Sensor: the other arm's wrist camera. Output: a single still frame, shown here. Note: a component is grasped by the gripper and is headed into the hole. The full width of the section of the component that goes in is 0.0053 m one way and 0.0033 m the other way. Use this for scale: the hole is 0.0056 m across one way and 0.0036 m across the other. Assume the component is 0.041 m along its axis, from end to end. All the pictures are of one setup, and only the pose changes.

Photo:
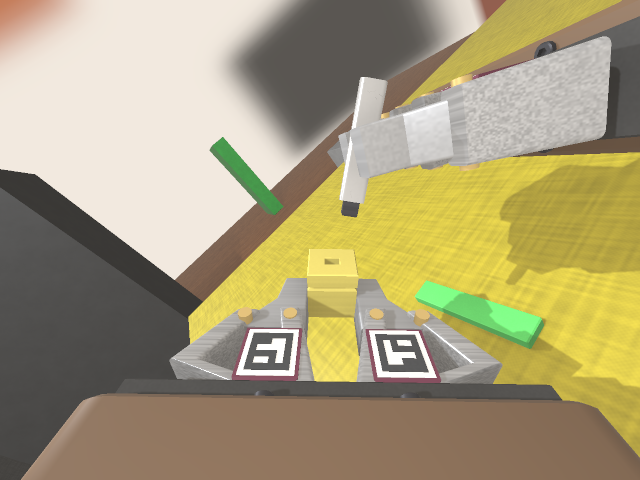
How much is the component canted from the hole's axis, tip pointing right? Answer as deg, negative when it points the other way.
-7
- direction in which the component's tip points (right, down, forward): [-0.16, 0.96, 0.24]

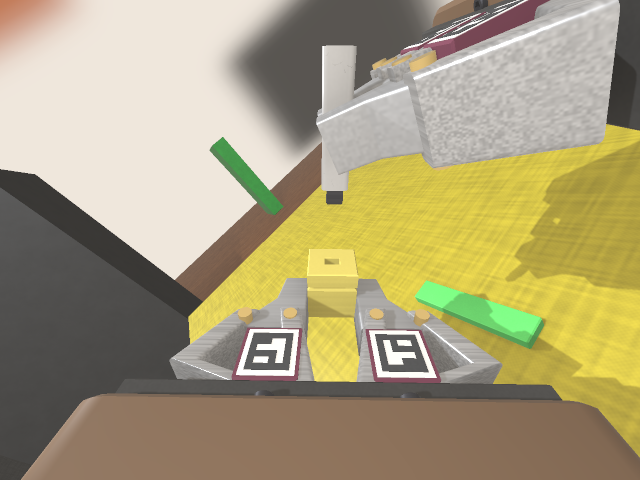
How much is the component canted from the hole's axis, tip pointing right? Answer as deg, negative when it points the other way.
0
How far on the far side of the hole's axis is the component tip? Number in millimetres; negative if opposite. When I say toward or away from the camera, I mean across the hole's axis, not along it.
0
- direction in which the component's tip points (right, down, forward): [0.00, 0.84, 0.55]

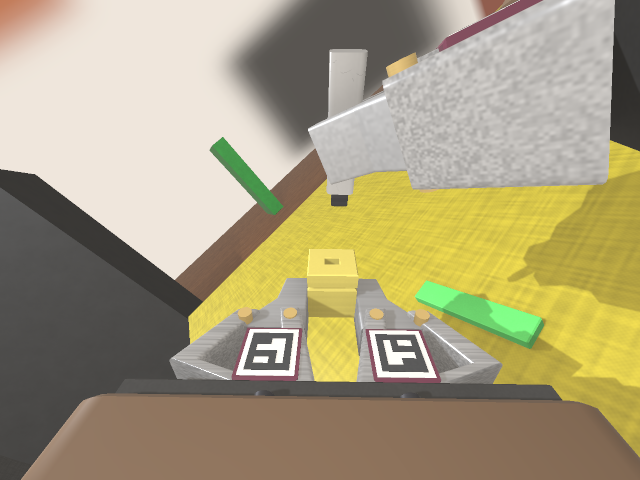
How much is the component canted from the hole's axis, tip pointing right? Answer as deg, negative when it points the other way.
-1
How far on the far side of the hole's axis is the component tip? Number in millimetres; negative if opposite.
0
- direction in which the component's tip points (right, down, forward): [0.00, 0.71, 0.70]

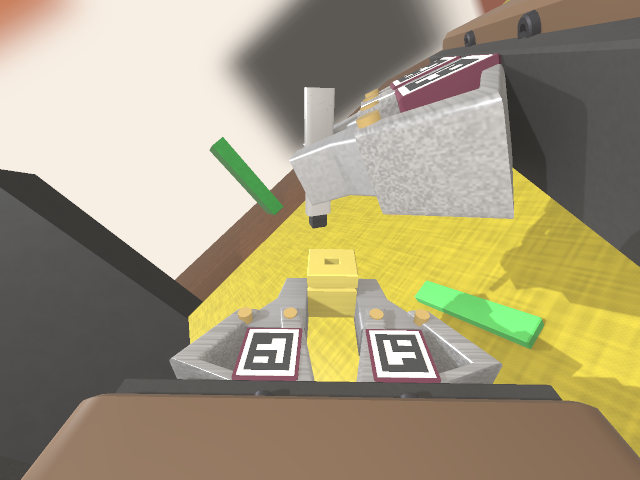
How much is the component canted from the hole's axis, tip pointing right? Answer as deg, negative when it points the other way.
-1
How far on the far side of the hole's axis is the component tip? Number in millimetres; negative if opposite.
0
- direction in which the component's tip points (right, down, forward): [-0.01, 0.86, 0.50]

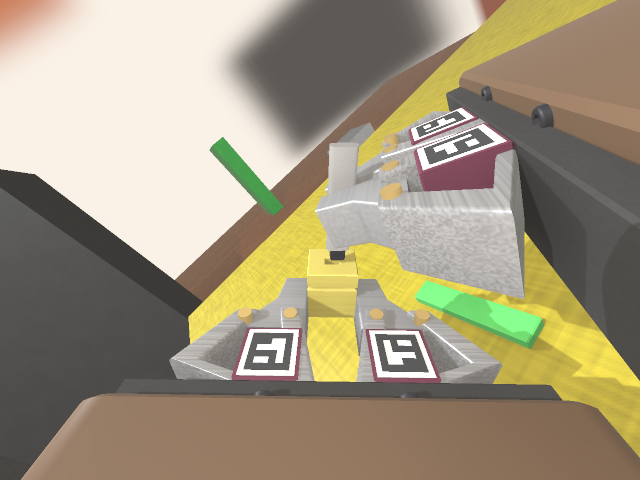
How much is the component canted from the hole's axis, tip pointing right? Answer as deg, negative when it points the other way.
-1
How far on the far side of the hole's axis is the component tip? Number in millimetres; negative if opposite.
0
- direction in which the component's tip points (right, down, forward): [-0.01, 0.81, 0.59]

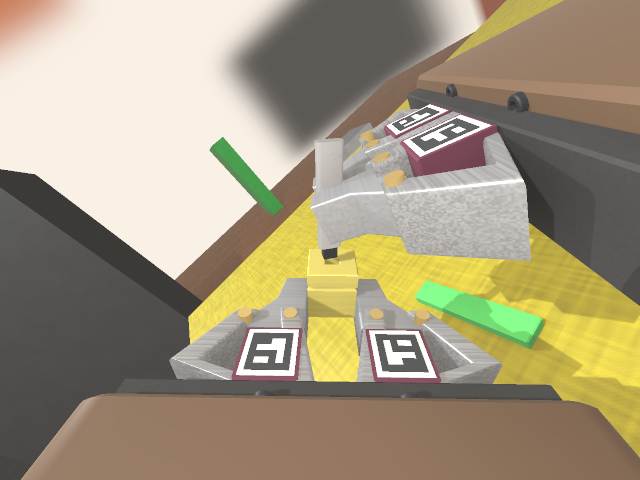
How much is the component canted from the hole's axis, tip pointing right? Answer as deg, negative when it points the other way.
1
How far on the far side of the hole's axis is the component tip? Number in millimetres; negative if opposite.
-1
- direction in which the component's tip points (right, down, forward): [0.02, 0.84, 0.55]

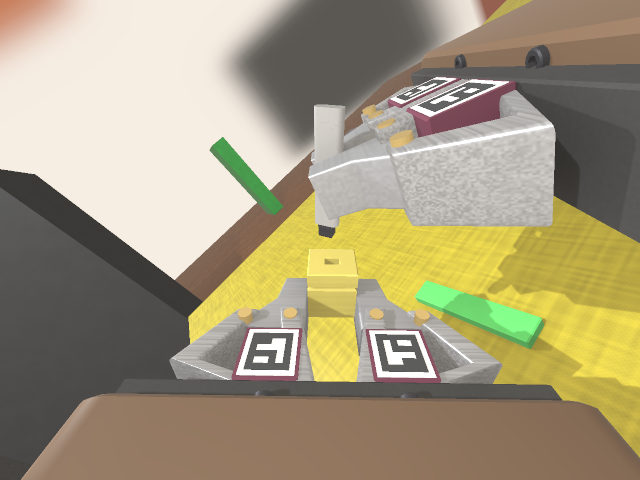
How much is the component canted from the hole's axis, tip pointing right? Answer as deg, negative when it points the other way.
0
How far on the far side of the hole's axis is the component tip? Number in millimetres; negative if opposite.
0
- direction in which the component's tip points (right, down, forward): [0.00, 0.81, 0.59]

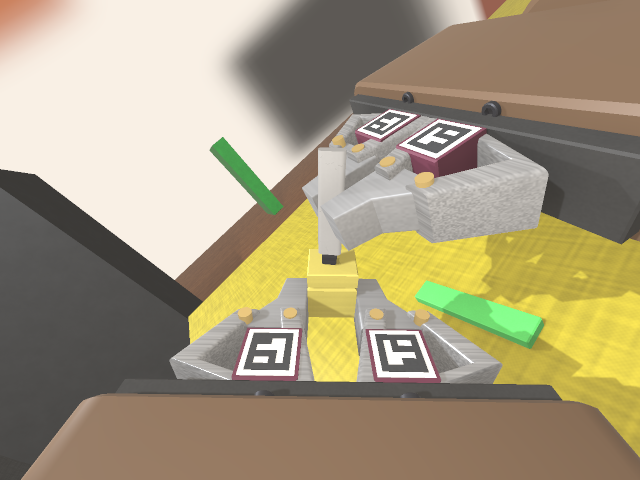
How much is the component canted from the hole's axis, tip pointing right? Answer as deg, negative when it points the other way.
0
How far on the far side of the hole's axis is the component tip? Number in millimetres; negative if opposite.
-1
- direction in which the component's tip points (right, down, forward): [0.00, 0.84, 0.55]
